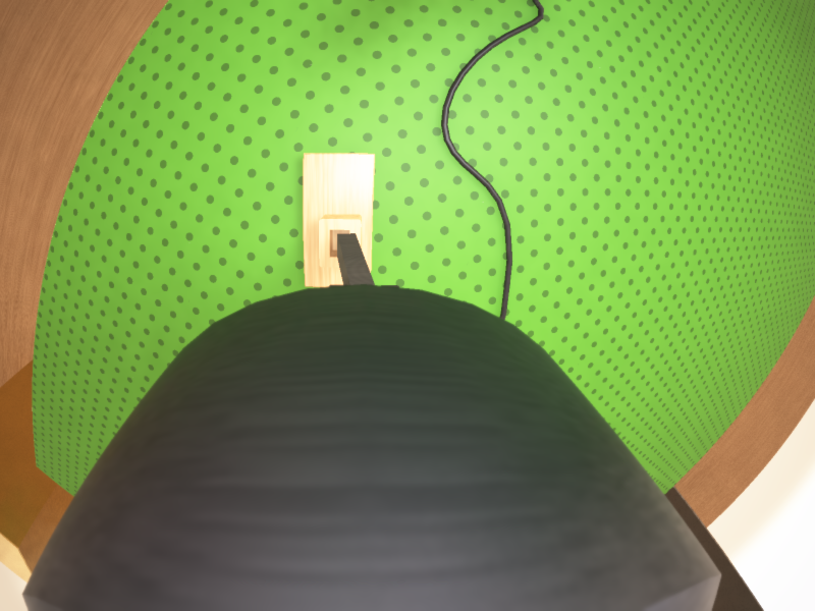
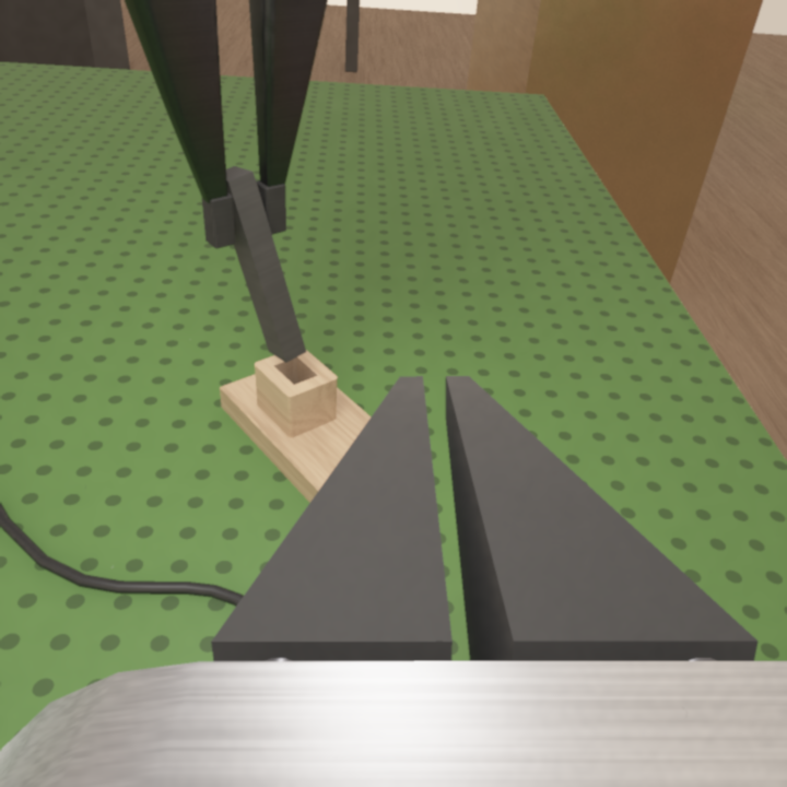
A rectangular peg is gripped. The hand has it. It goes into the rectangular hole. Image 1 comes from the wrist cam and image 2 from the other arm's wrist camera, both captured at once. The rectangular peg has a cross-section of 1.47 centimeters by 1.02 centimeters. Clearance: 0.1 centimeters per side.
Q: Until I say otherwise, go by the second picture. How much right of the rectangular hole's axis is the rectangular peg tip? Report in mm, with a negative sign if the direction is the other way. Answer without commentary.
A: -3

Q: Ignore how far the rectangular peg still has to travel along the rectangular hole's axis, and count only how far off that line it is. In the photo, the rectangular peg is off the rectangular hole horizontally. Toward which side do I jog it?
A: The right side

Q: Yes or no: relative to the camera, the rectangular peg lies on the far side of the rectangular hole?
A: No

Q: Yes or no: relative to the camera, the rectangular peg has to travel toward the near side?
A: No

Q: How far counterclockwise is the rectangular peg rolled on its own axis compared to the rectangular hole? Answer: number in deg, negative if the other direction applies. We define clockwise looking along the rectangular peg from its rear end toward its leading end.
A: 0

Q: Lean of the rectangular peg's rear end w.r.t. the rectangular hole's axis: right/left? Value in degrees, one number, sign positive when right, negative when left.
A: -14

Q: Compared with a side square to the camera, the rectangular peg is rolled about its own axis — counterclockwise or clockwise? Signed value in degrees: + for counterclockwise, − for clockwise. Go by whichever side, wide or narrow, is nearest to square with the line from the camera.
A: 23

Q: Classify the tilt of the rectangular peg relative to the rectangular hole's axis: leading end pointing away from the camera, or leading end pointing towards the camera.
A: Towards

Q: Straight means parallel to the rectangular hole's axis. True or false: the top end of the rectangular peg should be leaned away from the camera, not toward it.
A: False
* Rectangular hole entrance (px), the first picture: (339, 243)
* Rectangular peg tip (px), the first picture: (346, 245)
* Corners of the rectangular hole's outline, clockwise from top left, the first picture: (329, 229), (350, 229), (349, 257), (329, 257)
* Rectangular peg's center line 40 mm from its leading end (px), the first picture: (356, 279)
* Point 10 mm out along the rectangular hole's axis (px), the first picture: (338, 247)
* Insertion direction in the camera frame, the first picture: [-0.11, -0.37, 0.92]
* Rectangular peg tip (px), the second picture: (287, 351)
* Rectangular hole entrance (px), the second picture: (295, 370)
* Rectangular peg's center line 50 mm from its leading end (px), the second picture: (253, 242)
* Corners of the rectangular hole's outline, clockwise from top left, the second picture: (273, 365), (297, 357), (318, 375), (294, 384)
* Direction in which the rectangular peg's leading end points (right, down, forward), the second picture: [0.18, 0.81, 0.56]
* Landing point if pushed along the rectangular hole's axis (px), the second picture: (288, 375)
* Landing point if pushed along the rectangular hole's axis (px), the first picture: (347, 241)
